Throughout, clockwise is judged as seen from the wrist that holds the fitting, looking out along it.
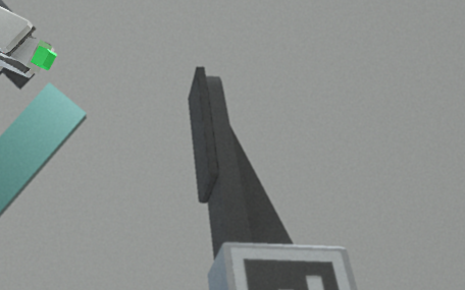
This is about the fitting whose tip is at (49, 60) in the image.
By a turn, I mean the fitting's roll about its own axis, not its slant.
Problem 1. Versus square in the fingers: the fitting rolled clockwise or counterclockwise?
Clockwise
